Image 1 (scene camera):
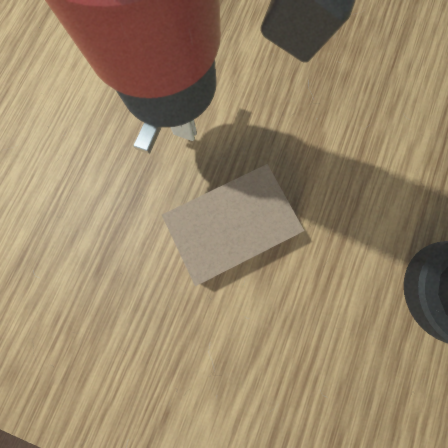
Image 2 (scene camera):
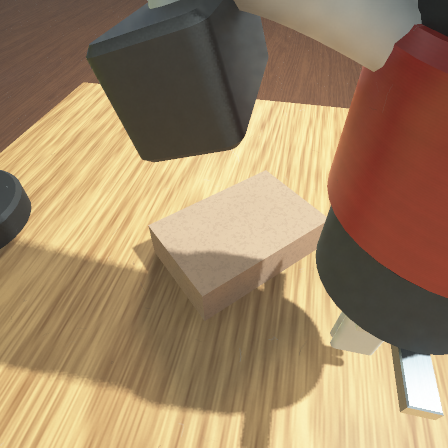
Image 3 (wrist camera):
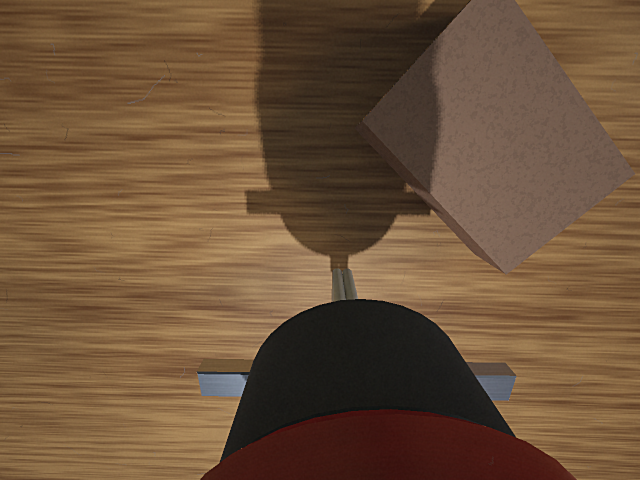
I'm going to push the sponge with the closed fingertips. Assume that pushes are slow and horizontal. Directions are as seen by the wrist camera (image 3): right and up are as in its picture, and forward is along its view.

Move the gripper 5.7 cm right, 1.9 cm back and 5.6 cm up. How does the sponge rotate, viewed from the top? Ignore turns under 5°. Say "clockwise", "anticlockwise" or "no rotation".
no rotation
